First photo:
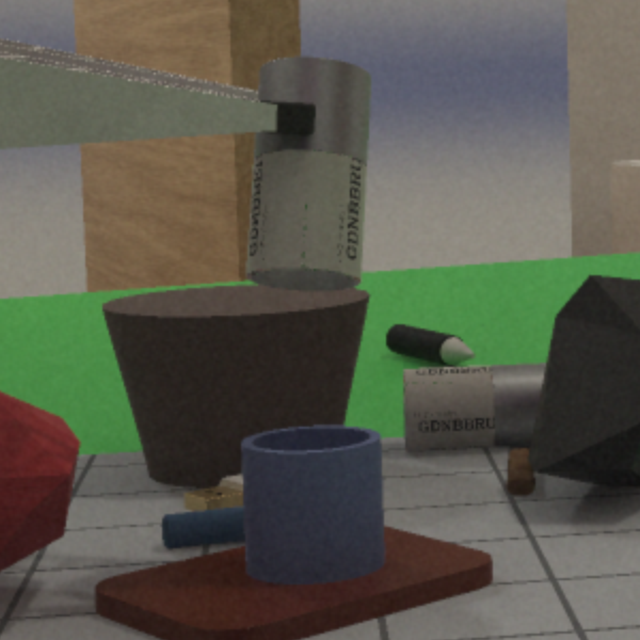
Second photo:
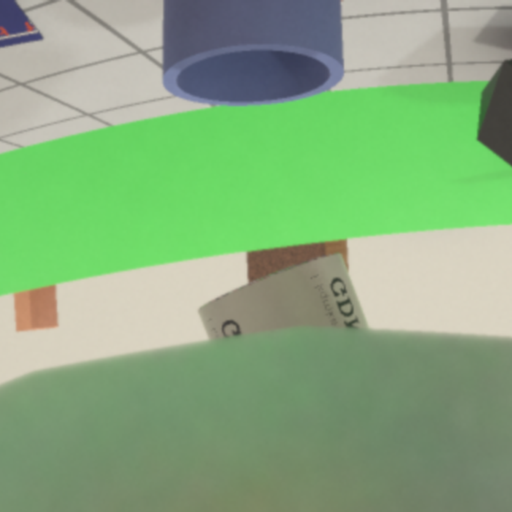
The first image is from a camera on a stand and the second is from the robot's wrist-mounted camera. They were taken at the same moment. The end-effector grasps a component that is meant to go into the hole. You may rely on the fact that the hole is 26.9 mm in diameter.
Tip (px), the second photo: (268, 279)
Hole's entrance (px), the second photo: (253, 78)
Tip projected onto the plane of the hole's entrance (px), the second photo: (260, 76)
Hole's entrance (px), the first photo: (311, 438)
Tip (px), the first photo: (303, 281)
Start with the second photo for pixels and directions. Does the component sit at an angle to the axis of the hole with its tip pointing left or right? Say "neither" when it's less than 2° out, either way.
Left
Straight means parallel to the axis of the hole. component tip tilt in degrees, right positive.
-18
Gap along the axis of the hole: 36.5 mm
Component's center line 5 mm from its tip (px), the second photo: (278, 307)
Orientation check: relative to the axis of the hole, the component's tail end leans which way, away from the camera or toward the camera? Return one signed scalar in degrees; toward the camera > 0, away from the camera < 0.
0
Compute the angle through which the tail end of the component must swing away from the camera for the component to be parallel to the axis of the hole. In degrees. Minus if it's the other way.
0
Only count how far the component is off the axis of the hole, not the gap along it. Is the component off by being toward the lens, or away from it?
Toward the lens, 0.9 mm.
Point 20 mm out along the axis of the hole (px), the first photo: (308, 353)
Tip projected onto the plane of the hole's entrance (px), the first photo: (309, 437)
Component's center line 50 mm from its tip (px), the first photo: (316, 73)
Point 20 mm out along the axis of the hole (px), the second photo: (256, 186)
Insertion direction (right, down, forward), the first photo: [0.02, 1.00, 0.09]
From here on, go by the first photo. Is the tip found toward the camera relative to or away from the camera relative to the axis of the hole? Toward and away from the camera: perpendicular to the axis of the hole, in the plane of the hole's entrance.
Away
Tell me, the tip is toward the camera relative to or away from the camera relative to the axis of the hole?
Away
